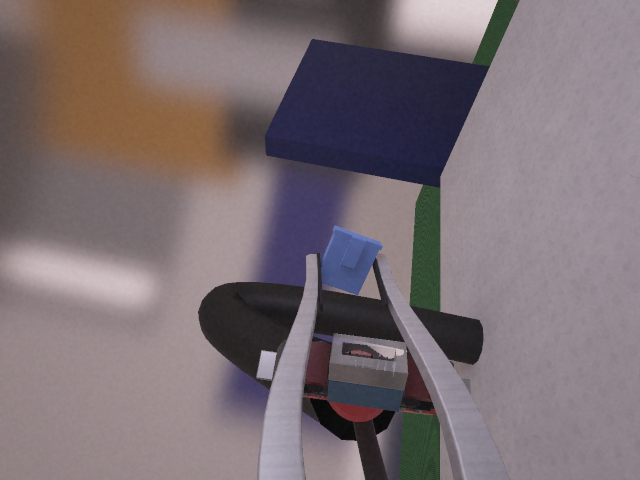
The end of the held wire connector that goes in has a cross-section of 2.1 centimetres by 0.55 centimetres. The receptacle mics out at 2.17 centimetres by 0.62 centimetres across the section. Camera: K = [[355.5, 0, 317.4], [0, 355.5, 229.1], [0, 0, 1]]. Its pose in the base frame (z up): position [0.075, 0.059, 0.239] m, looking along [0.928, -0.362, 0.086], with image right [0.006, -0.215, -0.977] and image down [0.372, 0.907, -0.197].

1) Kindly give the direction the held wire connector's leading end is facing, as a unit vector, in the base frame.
[0.59, 0.78, 0.20]
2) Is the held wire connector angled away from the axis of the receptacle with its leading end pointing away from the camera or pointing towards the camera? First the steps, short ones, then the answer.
If it were straight, the held wire connector would be seen about 48° from end-on
It's seen about 67° from end-on
Its back end leans 67 - 48 = 19° away from the camera, so its leading end points towards the camera
=> Towards
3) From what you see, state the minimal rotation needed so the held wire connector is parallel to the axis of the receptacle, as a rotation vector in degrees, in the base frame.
[-12, 13, -18]
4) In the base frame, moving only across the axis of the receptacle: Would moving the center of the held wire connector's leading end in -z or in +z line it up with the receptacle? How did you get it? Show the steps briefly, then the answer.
Move right ≈ 16.6 mm, along [-0.07, -0.09, -0.99]
Move away from the camera ≈ -28.9 mm, along [0.57, -0.82, 0.03]
z: 16.6 × -0.99 + -28.9 × 0.03 = -17.3 mm
=> -z
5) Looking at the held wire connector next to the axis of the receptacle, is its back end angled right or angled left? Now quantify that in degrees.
Right, 18°
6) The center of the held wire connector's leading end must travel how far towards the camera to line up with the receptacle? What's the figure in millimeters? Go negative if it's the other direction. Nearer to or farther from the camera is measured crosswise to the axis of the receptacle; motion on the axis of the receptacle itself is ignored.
28.9
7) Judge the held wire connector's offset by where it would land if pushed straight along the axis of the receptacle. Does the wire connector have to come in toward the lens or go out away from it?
in
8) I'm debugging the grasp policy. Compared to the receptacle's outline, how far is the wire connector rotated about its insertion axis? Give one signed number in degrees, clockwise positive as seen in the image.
-7°
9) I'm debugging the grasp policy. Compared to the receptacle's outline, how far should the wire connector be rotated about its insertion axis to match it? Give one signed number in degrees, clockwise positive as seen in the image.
7°
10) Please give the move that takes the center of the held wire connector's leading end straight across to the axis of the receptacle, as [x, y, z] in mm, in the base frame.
[-17.5, 22.3, -17.4]
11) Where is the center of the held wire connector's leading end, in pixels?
[336, 285]
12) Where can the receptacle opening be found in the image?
[368, 351]
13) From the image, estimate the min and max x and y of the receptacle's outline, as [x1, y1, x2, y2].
[341, 342, 396, 361]
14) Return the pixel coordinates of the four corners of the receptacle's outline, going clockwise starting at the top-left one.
[342, 342], [396, 348], [396, 361], [341, 354]
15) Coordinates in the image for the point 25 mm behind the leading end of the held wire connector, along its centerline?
[357, 238]
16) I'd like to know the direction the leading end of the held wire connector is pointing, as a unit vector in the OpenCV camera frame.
[-0.36, 0.89, 0.28]
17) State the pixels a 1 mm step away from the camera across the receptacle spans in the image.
2.1
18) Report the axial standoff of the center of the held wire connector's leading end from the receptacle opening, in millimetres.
7.1 mm
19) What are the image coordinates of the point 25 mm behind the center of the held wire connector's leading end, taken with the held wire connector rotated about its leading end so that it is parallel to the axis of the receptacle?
[338, 241]
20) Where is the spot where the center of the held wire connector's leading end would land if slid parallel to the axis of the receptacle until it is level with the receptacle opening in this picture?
[335, 296]
